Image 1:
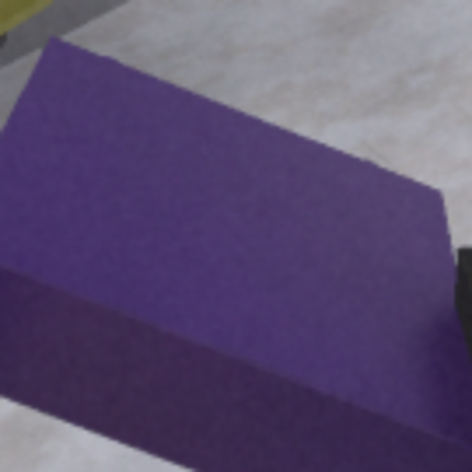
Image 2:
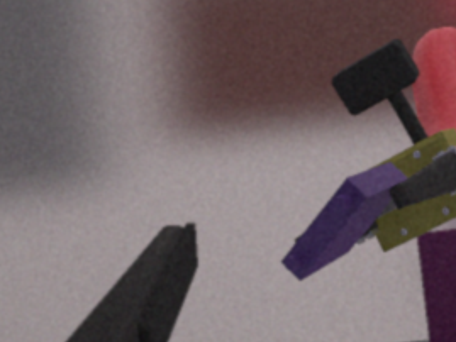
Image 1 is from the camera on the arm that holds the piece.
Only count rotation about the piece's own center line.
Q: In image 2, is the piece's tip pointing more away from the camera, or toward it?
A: Toward
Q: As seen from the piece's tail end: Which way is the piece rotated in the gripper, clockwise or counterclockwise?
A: Clockwise
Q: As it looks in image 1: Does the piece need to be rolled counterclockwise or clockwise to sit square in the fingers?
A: Counterclockwise
